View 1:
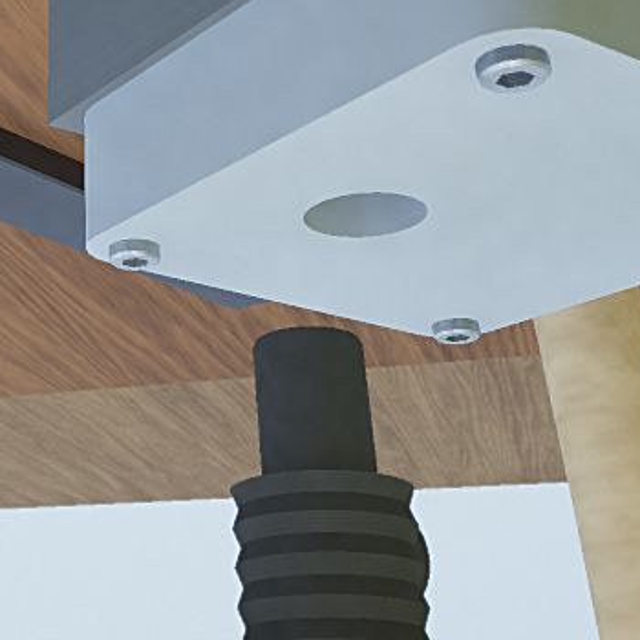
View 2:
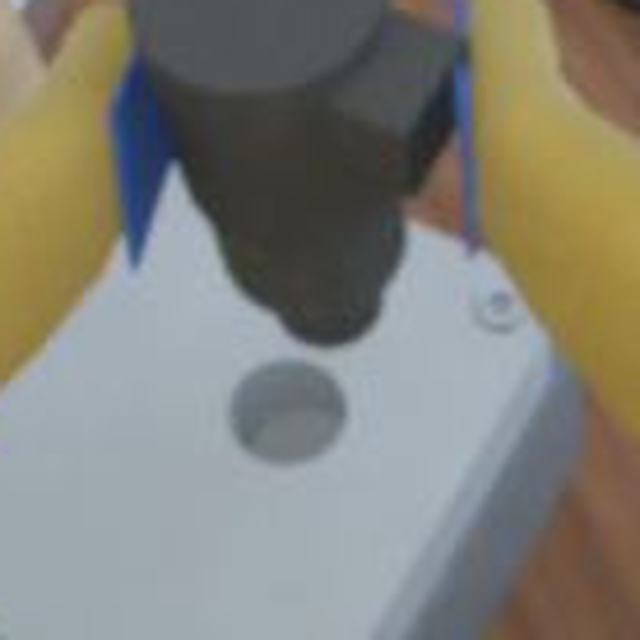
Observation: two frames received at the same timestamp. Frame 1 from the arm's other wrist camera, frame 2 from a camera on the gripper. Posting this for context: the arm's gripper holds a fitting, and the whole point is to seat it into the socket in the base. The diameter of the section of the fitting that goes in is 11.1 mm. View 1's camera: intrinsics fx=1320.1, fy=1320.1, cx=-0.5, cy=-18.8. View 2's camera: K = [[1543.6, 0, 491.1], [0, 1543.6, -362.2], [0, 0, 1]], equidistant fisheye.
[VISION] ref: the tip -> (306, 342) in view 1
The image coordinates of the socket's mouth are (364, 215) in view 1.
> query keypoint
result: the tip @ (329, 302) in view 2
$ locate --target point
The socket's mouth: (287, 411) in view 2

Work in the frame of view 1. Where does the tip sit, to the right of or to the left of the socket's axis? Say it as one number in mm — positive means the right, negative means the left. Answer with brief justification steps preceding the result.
Tip at (306, 342), socket at (364, 215)
Gap along the axis ≈ 11.0 mm
Pushed straight in, it lands at (297, 240)
Its miss has a component of 70.2 px to the left
Scale that way ≈ 9.8 px/mm
Offset = 70.2 / 9.8 = 7.2 mm
Answer: -7.2
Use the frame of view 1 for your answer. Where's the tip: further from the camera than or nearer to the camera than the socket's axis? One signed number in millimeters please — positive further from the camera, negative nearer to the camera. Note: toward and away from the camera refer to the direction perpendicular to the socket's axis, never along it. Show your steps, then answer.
View 1: tip at (306, 342), socket at (364, 215)
View 2: tip at (329, 302), socket at (287, 411)
Let g be the gap along the axis, d the offset away from view 1's camera, and s the offset to the right in view 1
s ≈ -7.2 mm
In view 1 it looks 12.3 mm out along the axis: 0.93 g + 0.36 d + 0.01 s = 12.3
In view 2 it looks 9.3 mm out along the axis: 0.4 g + 0.91 d + 0.07 s = 9.3
Solving: g = 11.0 mm, d = 5.9 mm
Answer: 5.9
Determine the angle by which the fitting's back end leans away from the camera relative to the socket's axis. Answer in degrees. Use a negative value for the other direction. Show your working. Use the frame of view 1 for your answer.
If it were straight, the fitting would be seen about 74° from end-on
It's seen about 72° from end-on
Its back end leans 74 - 72 = 2° nearer to the camera, so its tip points further from the camera
Answer: -2
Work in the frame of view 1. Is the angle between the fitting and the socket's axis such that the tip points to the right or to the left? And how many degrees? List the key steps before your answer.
Tip at (306, 342)
20 mm back along its center line: (326, 551)
If it were straight, that would be at (327, 552)
The difference has a component of 0.1 px to the left
At about 10.81 px/mm, that's 0.1 / 10.81 = 0.0 mm
Its back end leans asin(0.0 / 20) = 0° that way
Answer: 0 deg
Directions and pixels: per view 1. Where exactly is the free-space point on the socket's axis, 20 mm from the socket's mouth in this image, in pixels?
(390, 416)
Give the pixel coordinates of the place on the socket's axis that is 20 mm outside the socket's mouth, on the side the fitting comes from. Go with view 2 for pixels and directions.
(259, 331)
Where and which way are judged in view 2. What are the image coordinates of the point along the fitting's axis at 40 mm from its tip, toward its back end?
(278, 89)
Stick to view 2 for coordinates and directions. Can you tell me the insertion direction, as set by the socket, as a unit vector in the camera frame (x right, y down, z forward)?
[0.02, 0.78, 0.63]
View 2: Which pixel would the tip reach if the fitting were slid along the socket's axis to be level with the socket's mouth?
(340, 347)
